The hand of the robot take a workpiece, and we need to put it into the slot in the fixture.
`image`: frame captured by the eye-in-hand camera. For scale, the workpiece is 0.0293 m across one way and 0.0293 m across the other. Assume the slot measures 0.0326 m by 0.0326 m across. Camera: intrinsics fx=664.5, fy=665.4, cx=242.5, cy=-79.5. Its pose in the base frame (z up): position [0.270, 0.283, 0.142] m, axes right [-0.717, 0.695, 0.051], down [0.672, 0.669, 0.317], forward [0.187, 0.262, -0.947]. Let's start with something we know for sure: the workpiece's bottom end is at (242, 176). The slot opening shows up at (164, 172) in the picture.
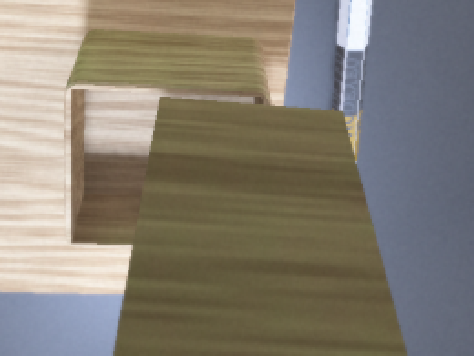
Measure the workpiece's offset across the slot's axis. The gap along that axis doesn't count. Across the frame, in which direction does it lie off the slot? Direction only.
right

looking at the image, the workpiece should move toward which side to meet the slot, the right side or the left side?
the left side

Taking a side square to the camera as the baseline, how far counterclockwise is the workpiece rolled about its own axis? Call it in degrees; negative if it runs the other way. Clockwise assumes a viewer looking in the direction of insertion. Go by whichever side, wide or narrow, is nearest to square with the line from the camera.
-7
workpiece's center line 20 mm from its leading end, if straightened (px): (249, 274)

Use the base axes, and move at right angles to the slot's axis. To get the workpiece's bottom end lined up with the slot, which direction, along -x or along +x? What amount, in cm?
1.26 cm +x
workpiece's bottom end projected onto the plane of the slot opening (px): (240, 151)

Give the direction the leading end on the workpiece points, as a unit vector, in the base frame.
[-0.03, 0.02, -1.00]

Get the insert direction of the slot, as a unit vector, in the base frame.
[0.00, 0.00, -1.00]
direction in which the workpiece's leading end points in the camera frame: [-0.01, -0.32, 0.95]
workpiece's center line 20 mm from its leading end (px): (244, 274)

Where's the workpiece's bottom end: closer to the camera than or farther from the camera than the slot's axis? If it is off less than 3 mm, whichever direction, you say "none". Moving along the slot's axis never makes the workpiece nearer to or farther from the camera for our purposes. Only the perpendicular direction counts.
closer

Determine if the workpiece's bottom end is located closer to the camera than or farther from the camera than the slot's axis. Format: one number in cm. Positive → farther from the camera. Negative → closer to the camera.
-0.45

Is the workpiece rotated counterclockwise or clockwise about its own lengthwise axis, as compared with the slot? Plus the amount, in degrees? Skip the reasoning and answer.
1° clockwise

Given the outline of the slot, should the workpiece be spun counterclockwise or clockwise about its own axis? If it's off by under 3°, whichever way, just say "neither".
neither

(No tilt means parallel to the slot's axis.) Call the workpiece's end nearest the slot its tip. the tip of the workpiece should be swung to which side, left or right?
left

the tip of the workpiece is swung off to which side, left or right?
right

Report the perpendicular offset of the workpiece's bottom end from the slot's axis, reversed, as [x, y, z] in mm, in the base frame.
[12.6, -6.5, 0.0]
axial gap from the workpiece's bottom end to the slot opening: 0.65 cm
